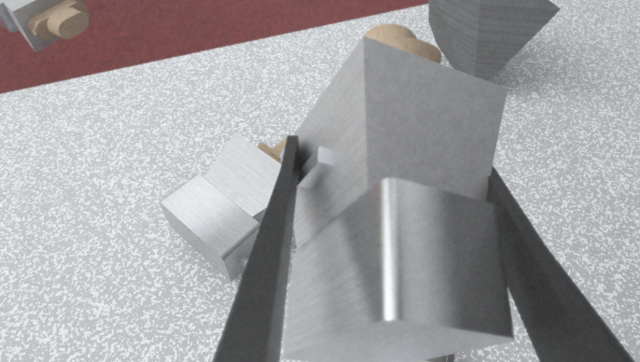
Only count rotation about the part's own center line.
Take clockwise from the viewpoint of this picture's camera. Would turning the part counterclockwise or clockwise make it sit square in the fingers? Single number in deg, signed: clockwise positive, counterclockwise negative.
-23.7
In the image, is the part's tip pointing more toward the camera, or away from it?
away
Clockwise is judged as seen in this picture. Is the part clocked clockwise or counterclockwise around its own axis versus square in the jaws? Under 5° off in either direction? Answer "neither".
clockwise
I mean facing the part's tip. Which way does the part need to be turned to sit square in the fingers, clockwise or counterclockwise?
clockwise
